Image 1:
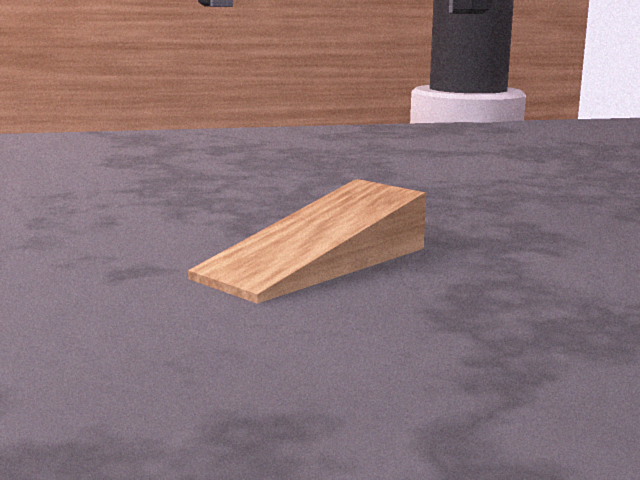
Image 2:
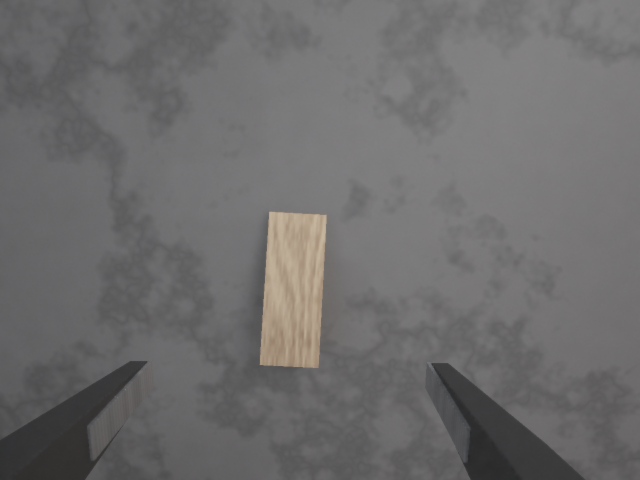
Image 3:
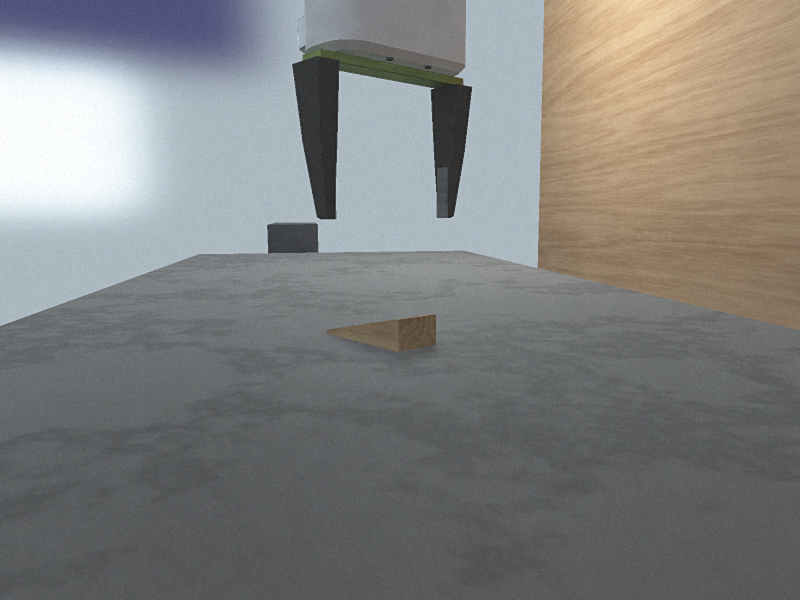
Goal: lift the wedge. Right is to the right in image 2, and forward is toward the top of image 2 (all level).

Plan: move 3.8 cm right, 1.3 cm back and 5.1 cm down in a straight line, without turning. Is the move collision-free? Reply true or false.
true
